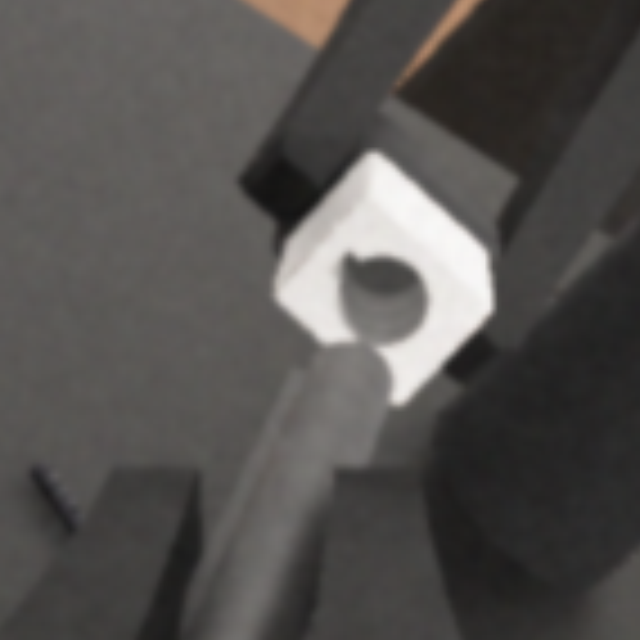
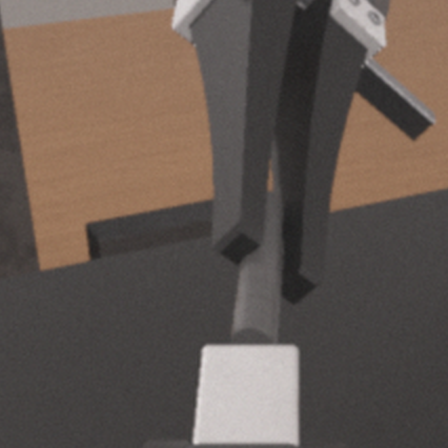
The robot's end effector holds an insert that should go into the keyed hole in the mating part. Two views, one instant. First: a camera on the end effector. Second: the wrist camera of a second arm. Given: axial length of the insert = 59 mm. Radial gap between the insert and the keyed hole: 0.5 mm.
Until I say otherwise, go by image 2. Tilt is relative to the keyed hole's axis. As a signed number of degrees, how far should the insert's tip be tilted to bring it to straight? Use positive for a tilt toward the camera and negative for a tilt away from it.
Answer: -10°
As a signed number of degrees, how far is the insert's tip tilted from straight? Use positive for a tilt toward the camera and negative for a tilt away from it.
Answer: +10°
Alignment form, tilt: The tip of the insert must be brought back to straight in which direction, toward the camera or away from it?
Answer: The tip must be brought back 10° away from the camera.
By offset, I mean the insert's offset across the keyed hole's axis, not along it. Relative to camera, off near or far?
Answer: Far
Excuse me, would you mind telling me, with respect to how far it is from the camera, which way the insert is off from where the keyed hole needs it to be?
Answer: Too far from the camera
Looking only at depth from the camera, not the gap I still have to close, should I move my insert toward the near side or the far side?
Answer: Toward the near side.
